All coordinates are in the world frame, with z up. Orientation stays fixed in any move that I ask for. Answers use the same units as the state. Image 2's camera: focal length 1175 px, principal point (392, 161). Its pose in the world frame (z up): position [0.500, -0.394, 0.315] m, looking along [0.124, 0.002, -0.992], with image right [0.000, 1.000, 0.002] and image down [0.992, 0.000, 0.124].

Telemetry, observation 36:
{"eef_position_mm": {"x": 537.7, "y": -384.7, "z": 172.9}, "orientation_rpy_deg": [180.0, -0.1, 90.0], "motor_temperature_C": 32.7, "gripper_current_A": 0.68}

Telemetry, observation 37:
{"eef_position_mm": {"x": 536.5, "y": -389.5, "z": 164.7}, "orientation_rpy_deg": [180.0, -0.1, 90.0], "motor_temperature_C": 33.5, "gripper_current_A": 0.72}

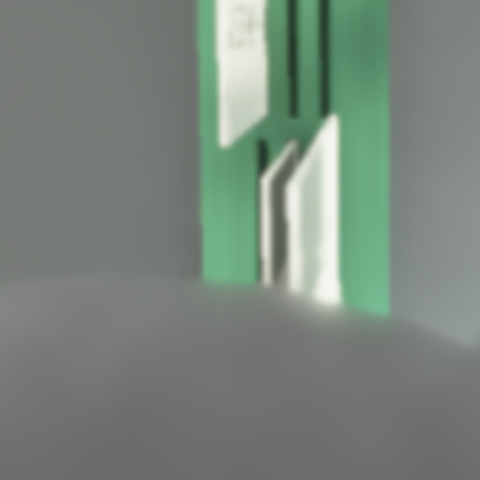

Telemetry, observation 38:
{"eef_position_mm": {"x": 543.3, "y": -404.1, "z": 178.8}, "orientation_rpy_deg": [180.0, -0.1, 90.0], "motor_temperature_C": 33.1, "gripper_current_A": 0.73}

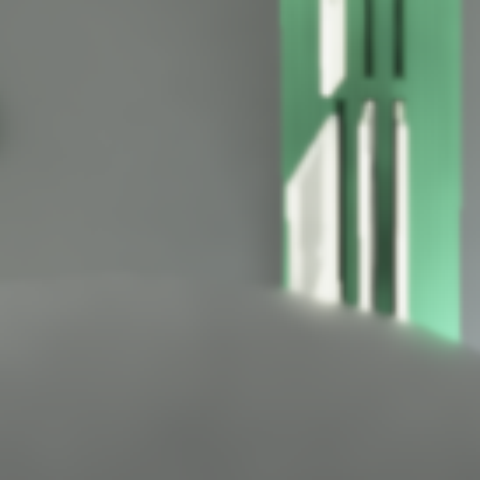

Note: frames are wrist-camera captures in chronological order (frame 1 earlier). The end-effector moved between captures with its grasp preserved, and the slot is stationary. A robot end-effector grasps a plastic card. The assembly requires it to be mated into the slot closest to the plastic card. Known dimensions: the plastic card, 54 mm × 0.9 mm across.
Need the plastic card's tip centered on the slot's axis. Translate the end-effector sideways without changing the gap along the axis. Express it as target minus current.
{"x": 0.1, "y": -0.3, "z": 0.0}
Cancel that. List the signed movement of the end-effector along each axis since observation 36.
{"x": 5.6, "y": -19.4, "z": 5.9}
